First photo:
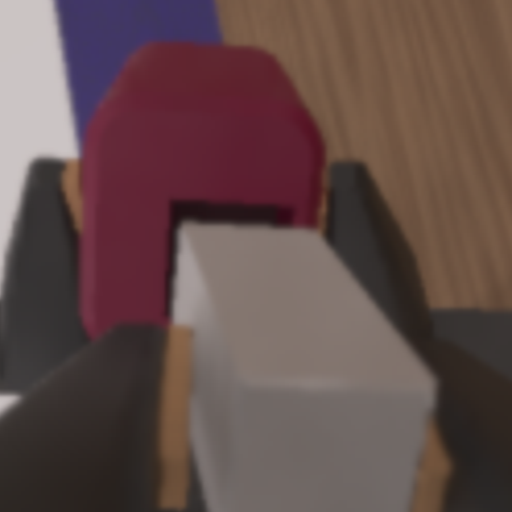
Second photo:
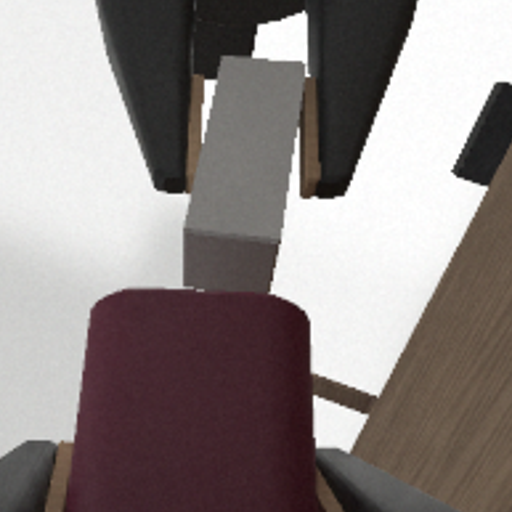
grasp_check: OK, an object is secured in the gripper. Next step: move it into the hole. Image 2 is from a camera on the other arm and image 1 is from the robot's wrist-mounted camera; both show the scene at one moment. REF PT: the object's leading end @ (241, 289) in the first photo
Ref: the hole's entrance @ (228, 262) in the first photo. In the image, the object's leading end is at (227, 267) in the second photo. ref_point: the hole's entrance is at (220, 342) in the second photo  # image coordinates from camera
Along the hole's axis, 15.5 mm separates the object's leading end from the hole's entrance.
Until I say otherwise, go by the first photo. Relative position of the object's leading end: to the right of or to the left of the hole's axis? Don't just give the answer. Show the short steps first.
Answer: Tip at (241, 289), hole at (228, 262)
Gap along the axis ≈ 15.5 mm
Pushed straight in, it lands at (236, 249)
Its miss has a component of 9.8 px right
Scale that way ≈ 7.88 px/mm
Offset = 9.8 / 7.88 = 1.2 mm
Final answer: right

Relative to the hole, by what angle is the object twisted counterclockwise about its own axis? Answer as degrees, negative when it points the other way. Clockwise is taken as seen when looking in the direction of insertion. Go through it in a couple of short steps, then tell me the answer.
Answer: Across its tip, its midline runs from (179, 287) to (301, 292)
Matched to the hole, that would run from (179, 289) to (301, 290)
So it's rolled about 2° clockwise
Final answer: -2

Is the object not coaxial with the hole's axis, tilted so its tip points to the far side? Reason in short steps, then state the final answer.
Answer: Tip at (241, 289)
30 mm back along its center line: (297, 410)
If it were straight, that would be at (252, 406)
The difference has a component of 9.4 px to the far side
At about 10.77 px/mm, that's 9.4 / 10.77 = 0.9 mm
Its rear end leans asin(0.9 / 30) = 2° that way, so its tip points to the near side
Final answer: no

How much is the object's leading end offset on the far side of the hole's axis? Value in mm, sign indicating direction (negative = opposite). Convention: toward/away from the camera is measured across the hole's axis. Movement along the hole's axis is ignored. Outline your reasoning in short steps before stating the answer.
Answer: The first photo: tip at (241, 289), hole at (228, 262)
The second photo: tip at (227, 267), hole at (220, 342)
Let g be the gap along the axis, d the offset away from the first photo's camera, and s the offset to the right in the first photo
s ≈ 1.2 mm
In the first photo it looks 3.1 mm out along the axis: 0.3 g + 0.95 d - 0.02 s = 3.1
In the second photo it looks 12.2 mm out along the axis: 0.85 g + 0.51 d - 0.12 s = 12.2
Solving: g = 15.5 mm, d = -1.6 mm
Final answer: -1.6

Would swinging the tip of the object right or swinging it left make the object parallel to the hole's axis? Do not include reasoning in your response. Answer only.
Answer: right
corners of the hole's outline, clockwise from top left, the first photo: (169, 198), (295, 205), (284, 324), (163, 317)
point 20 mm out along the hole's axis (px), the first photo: (232, 318)
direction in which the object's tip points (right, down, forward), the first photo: [-0.12, -0.36, 0.92]
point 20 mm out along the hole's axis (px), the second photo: (223, 237)
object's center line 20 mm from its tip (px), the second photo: (244, 175)
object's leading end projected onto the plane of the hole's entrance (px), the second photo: (226, 349)
